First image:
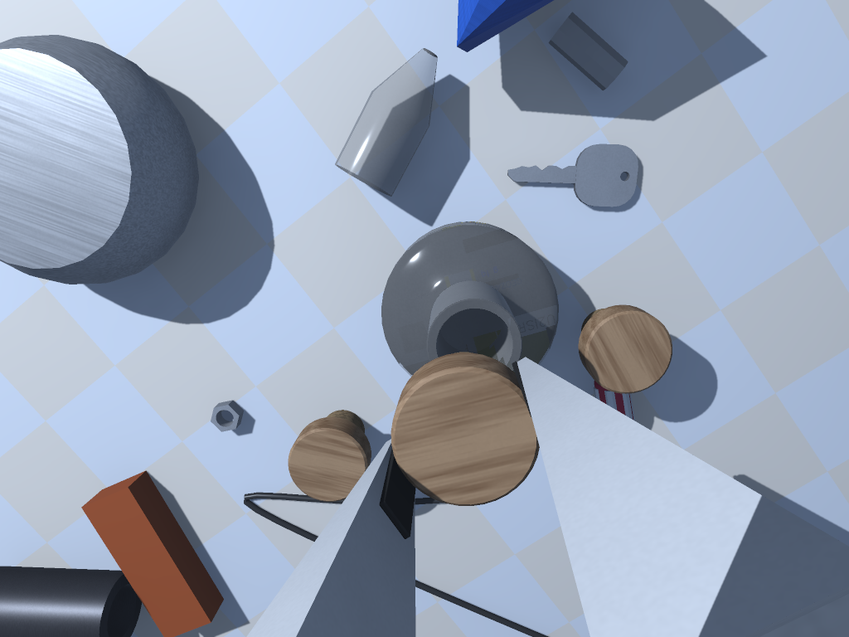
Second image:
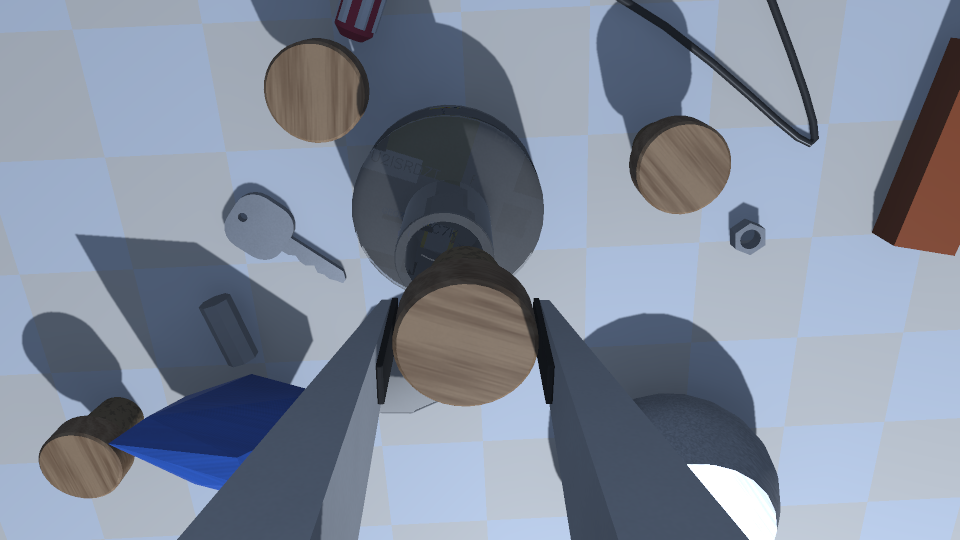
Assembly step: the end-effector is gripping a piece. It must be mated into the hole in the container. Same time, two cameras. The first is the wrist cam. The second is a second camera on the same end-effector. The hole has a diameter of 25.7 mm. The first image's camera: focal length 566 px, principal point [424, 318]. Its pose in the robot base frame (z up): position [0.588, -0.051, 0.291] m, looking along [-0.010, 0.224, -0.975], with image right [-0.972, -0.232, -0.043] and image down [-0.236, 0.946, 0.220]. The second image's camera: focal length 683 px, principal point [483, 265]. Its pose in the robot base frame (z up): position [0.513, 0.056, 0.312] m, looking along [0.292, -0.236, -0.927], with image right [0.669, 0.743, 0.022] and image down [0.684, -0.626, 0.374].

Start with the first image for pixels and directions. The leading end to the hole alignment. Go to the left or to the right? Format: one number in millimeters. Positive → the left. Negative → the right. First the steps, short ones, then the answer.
Leading end at [464, 386], hole at [474, 345]
Gap along the axis ≈ 23.4 mm
Pushed straight in, it lands at [462, 363]
Its miss has a component of 14.0 px to the left
Scale that way ≈ 2.98 px/mm
Offset = 14.0 / 2.98 = 4.7 mm
So: -4.7
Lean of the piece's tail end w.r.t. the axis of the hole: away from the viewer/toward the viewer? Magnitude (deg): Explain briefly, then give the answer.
If it were straight, the piece would be seen about 20° from end-on
It's seen about 19° from end-on
Its tail end leans 20 - 19 = 1° toward the viewer, so its leading end points away from the viewer
So: 1 deg toward
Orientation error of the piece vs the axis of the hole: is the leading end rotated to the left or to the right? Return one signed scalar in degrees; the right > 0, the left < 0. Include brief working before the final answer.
Leading end at [464, 386]
30 mm back along its center line: [464, 426]
If it were straight, that would be at [467, 427]
The difference has a component of 2.0 px to the left
At about 4.07 px/mm, that's 2.0 / 4.07 = 0.5 mm
Its tail end leans asin(0.5 / 30) = 1° that way, so its leading end points to the right
So: 1
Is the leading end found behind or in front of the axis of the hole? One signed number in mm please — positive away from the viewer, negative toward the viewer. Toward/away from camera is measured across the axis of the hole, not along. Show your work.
The first image: leading end at [464, 386], hole at [474, 345]
The second image: leading end at [465, 280], hole at [444, 259]
Let g be the gap along the axis, d the offset away from the first image's camera, and s the offset to the right in the first image
s ≈ -4.7 mm
In the first image it looks 11.5 mm out along the axis: 0.27 g + 0.96 d + 0.04 s = 11.5
In the second image it looks 5.4 mm out along the axis: 0.37 g - 0.86 d - 0.34 s = 5.4
Solving: g = 23.3 mm, d = 5.6 mm
So: 5.6
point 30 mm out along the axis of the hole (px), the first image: [478, 374]
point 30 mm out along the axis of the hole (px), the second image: [441, 298]
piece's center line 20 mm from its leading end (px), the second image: [465, 312]
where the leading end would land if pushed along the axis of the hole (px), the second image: [465, 251]
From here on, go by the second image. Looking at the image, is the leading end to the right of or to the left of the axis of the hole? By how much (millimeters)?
6.5 mm right
